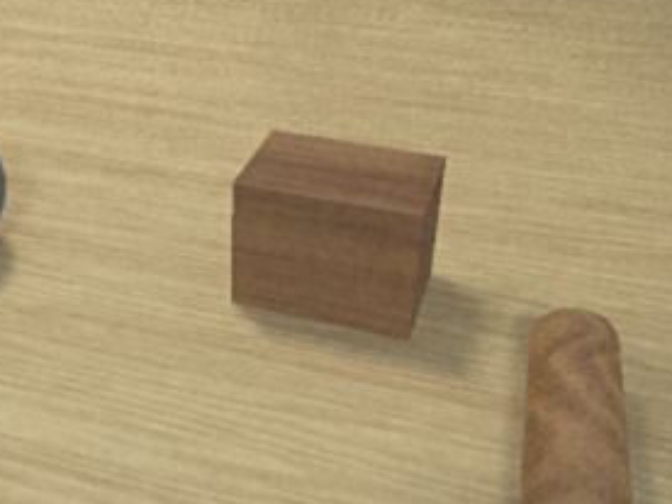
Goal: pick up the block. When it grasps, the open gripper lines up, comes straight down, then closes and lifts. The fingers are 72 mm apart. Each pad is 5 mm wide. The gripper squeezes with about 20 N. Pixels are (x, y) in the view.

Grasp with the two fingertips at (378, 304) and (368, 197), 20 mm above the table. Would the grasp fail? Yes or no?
No
